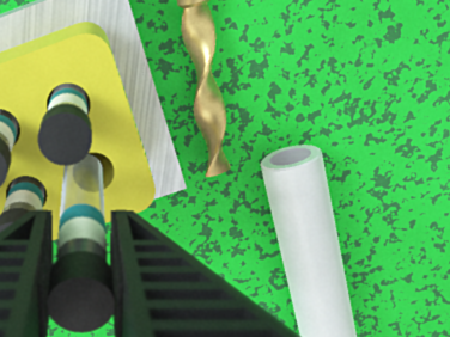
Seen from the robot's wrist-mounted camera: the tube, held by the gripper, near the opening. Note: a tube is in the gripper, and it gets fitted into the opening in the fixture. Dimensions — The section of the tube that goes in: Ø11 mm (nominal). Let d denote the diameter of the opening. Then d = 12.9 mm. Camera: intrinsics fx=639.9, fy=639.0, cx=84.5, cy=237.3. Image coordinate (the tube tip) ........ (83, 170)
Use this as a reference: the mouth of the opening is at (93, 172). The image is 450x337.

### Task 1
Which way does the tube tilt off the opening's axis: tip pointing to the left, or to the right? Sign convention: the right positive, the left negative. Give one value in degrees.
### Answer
0

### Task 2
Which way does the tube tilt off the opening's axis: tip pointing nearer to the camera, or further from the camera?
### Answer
Nearer

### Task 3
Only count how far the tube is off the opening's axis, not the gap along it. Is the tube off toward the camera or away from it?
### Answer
toward

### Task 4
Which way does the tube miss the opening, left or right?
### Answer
left

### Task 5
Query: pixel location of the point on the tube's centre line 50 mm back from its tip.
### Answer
(81, 263)

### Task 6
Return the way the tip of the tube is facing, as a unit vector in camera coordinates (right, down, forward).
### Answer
[0.00, -0.49, 0.87]

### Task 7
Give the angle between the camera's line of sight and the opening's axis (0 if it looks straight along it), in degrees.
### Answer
19°

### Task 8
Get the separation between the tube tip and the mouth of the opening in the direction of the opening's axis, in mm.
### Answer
14.4 mm

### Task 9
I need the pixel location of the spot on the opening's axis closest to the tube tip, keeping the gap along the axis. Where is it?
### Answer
(94, 188)

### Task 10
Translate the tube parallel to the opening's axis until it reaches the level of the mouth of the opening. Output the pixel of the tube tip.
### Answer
(83, 154)

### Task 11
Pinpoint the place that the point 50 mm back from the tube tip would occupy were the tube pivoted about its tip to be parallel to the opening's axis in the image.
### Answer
(82, 246)

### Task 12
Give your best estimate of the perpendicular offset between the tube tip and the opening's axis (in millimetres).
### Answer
6.5 mm
